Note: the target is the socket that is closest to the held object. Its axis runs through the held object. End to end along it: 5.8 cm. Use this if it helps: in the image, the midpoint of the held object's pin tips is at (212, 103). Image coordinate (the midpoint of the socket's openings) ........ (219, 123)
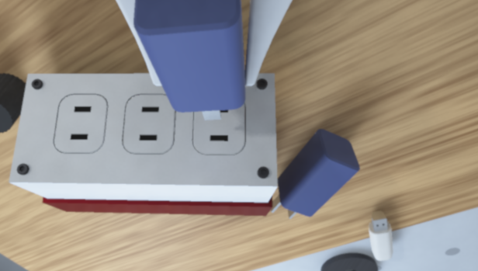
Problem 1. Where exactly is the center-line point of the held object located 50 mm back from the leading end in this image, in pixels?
(191, 13)

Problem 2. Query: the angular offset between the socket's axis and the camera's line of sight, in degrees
22°

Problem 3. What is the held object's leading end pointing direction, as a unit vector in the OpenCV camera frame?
[0.14, 0.30, 0.94]

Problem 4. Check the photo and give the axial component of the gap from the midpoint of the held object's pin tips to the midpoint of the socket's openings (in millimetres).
13.0 mm

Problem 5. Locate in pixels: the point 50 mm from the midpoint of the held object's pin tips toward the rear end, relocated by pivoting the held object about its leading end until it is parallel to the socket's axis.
(206, 18)

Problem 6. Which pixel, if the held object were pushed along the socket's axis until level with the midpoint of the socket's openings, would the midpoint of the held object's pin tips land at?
(213, 116)

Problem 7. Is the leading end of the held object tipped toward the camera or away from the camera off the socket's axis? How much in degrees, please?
toward, 2°

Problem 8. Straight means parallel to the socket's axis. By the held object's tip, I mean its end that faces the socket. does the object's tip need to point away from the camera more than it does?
yes

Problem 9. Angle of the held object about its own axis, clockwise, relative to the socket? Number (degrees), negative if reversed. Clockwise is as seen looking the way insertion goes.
-2

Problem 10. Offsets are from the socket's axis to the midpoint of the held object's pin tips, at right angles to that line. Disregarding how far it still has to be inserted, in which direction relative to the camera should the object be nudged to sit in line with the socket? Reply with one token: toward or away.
toward

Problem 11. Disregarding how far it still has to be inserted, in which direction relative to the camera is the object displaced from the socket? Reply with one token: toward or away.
away

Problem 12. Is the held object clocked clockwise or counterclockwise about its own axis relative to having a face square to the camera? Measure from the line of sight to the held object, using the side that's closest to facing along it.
clockwise

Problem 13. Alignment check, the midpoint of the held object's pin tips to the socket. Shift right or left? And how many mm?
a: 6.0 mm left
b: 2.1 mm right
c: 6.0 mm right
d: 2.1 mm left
b

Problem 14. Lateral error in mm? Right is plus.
-2.1 mm
